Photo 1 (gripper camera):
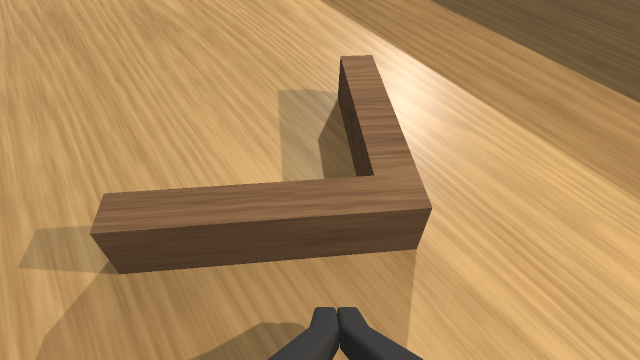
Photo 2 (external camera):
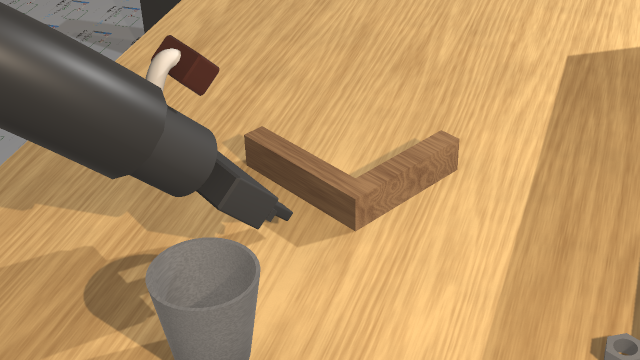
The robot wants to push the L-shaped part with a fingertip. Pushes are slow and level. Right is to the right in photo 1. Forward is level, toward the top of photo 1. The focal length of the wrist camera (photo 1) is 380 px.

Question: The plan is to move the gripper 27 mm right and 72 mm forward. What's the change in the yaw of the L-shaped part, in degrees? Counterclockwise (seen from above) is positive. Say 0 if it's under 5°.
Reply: 15

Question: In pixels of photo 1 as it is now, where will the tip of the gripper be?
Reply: [384, 185]

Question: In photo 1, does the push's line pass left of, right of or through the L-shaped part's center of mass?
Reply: Right of it
